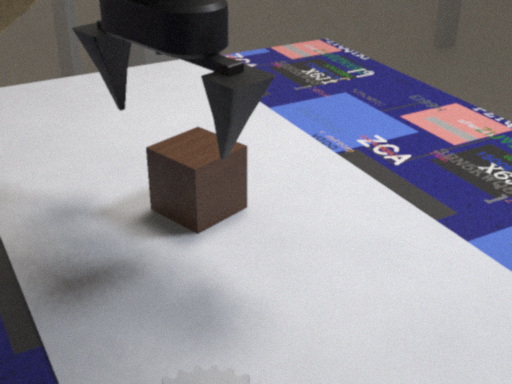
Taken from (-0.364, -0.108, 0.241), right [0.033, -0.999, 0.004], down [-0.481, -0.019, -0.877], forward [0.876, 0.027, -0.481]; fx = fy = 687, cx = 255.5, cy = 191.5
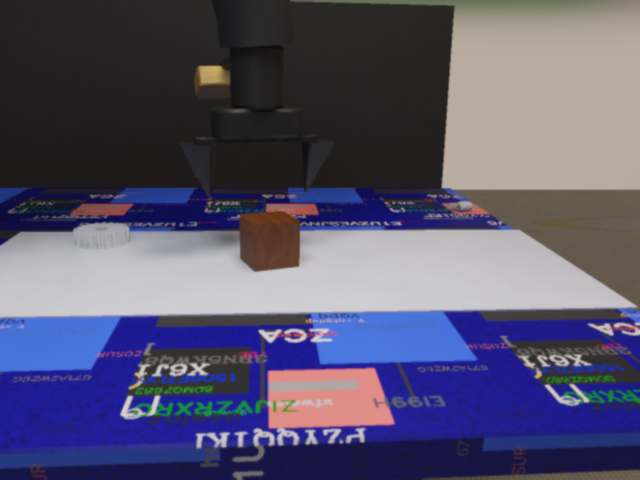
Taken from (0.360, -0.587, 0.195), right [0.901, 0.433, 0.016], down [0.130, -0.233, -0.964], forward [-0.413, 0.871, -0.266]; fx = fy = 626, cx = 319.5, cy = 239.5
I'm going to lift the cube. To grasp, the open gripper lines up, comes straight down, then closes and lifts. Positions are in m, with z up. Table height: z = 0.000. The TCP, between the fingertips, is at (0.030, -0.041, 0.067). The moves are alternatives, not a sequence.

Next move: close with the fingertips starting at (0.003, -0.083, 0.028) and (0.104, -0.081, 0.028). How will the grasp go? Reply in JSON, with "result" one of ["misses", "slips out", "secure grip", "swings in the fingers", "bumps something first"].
{"result": "slips out"}

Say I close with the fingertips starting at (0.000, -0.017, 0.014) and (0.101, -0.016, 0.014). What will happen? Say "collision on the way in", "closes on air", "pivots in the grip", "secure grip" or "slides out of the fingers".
slides out of the fingers

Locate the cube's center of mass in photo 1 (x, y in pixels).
(197, 178)

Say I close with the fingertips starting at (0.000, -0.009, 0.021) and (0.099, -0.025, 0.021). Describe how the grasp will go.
It slips out as the fingers close.

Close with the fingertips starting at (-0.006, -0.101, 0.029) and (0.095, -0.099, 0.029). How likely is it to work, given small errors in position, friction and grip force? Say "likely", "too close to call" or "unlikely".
unlikely

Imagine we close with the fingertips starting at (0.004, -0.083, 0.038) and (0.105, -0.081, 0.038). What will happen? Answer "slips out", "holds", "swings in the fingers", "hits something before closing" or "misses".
slips out

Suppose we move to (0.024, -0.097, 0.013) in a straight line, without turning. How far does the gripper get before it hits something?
About 0.041 m

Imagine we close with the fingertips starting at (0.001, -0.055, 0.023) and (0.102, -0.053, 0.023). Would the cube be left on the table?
No.

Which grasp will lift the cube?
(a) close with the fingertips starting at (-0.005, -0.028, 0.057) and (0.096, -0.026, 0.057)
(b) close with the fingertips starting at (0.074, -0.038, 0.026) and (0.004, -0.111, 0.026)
(b)
